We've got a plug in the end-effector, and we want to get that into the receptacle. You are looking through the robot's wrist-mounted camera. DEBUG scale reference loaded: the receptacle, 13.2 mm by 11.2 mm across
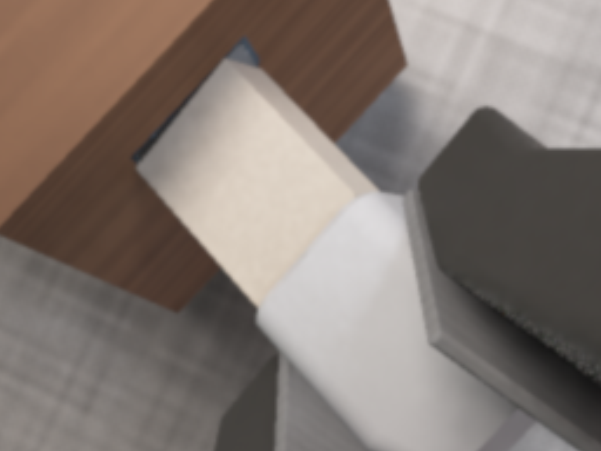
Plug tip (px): x=209, y=119
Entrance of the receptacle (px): x=202, y=113
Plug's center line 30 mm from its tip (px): x=435, y=363
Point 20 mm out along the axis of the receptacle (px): x=365, y=262
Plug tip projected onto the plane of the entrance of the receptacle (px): x=200, y=110
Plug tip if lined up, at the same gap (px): x=211, y=121
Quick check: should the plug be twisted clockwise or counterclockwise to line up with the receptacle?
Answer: clockwise
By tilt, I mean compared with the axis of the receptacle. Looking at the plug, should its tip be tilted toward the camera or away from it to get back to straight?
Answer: toward
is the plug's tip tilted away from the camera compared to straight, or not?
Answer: yes
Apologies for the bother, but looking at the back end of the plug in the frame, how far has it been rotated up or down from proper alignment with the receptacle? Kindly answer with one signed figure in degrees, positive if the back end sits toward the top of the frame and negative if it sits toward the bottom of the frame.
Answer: -4°
